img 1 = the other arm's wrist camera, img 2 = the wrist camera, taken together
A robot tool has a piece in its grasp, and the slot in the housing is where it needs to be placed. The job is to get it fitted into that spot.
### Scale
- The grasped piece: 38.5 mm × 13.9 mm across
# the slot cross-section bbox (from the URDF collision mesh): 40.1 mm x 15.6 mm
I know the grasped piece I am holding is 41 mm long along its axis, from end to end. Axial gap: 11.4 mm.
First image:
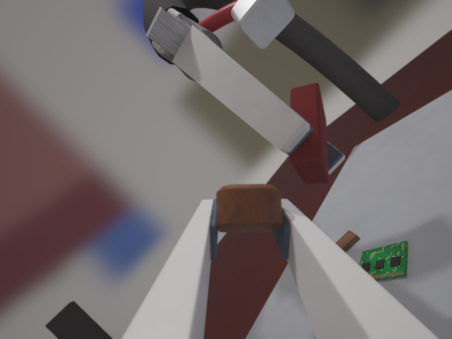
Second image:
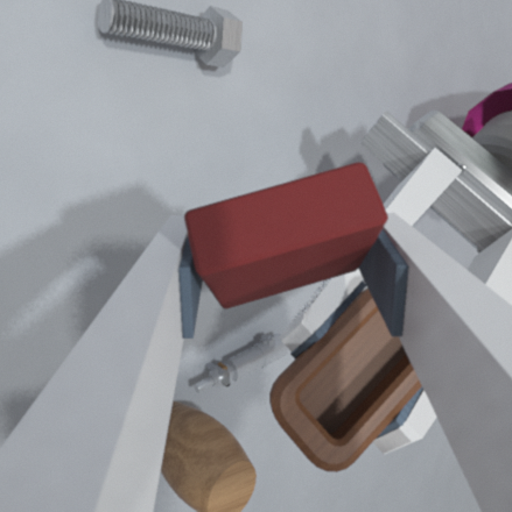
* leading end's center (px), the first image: (311, 174)
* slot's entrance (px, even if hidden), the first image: (245, 196)
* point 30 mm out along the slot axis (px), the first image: (243, 142)
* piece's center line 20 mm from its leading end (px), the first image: (310, 139)
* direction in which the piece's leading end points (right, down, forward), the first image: [-0.09, 0.95, -0.30]
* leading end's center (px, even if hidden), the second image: (283, 266)
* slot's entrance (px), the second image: (367, 365)
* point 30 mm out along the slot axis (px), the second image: (400, 369)
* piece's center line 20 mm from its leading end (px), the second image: (283, 245)
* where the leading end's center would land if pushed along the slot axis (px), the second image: (280, 272)
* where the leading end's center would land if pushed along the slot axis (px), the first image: (314, 195)

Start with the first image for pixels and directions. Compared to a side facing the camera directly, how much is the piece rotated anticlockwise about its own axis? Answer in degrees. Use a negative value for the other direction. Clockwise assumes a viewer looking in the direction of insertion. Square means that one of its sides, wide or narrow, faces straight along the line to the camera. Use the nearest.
-8

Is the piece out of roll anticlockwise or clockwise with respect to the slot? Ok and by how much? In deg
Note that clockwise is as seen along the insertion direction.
clockwise, 27 degrees

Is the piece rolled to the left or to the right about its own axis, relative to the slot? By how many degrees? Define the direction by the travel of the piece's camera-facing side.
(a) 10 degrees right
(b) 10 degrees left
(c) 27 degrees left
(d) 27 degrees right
c

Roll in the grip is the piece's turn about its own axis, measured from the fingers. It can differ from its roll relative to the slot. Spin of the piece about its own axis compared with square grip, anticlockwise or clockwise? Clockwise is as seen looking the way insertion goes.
anticlockwise

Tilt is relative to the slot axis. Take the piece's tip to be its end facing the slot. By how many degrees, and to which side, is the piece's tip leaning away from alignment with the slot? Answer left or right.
5 degrees, left

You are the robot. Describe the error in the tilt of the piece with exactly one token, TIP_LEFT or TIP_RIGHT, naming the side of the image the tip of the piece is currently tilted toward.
TIP_LEFT
